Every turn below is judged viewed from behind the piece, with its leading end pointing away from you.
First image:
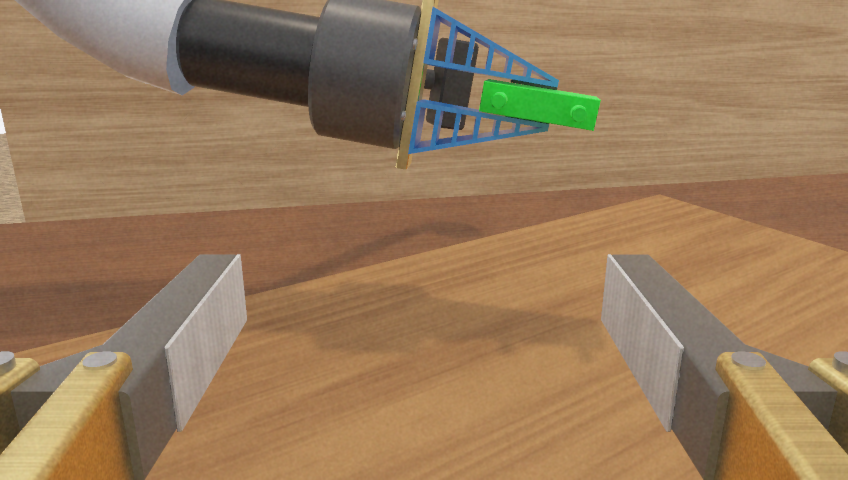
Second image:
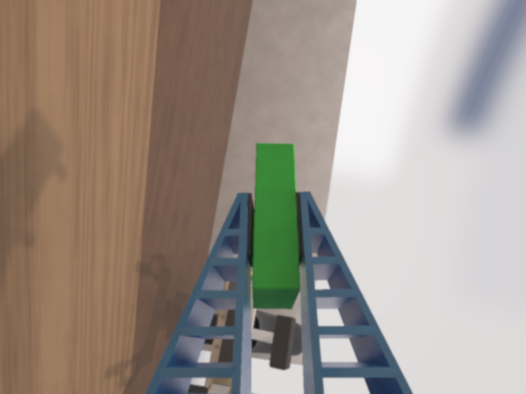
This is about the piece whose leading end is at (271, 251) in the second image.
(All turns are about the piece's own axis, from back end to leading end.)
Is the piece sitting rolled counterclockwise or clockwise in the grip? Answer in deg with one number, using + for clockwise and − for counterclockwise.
+0.7
